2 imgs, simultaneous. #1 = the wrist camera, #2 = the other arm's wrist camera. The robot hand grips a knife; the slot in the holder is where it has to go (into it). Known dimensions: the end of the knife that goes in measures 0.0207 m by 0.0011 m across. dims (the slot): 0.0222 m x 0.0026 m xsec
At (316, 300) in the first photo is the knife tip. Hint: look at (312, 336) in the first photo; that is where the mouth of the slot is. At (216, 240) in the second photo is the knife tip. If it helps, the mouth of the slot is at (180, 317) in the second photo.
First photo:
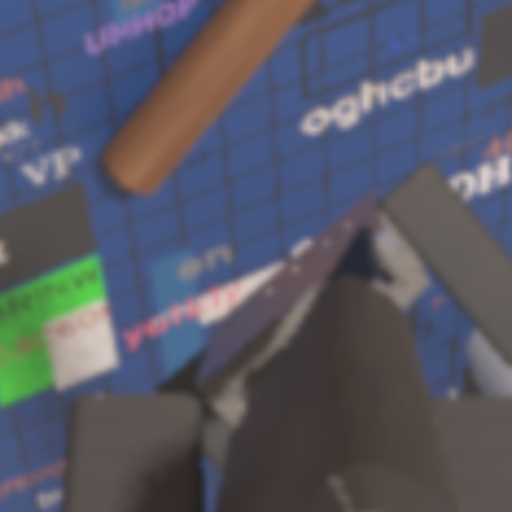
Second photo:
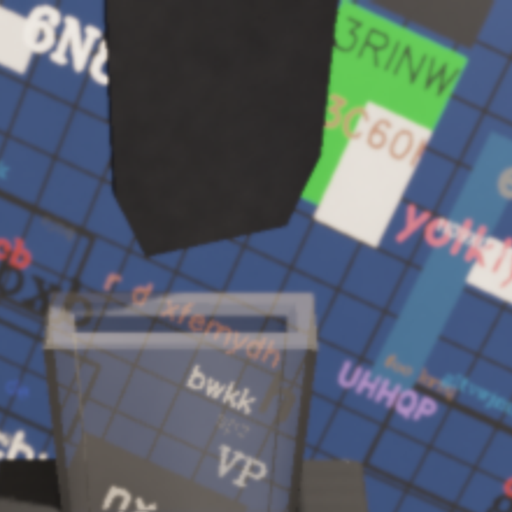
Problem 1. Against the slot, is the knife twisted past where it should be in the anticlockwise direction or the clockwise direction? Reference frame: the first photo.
anticlockwise
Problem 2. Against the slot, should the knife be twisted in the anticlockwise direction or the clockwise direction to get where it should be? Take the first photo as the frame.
clockwise
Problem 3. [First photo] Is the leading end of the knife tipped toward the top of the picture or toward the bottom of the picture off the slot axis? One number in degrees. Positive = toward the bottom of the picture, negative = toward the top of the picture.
0.0
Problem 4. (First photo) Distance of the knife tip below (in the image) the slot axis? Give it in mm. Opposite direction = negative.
-5.0
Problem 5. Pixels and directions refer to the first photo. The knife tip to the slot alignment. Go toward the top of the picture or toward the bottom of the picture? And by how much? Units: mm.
5.0 mm down
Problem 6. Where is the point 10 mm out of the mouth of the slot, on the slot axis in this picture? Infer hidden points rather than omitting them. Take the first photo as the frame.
(312, 349)
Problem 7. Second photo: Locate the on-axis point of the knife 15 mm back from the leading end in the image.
(220, 109)
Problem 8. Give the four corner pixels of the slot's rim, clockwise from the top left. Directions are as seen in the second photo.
(73, 308), (287, 309), (288, 326), (72, 326)
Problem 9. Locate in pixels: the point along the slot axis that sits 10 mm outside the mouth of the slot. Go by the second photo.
(180, 241)
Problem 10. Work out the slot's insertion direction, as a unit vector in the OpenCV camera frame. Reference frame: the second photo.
[0.01, 0.59, 0.81]
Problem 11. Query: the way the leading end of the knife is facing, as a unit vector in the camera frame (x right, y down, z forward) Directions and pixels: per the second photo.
[0.01, 0.59, 0.81]
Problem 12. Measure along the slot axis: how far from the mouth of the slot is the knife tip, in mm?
7.2 mm
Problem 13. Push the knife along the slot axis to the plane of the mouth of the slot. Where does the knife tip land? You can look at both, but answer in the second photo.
(214, 294)
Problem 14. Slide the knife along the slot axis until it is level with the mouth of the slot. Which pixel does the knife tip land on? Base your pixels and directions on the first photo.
(316, 292)
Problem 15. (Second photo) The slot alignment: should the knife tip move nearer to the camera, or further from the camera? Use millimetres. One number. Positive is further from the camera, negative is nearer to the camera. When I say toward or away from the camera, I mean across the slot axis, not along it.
-3.6
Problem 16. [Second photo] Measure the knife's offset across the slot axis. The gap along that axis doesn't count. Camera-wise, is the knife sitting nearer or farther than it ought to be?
farther
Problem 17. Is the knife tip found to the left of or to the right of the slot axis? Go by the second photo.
right
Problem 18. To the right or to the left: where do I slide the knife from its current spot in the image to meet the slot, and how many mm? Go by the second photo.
To the left, 3.5 mm
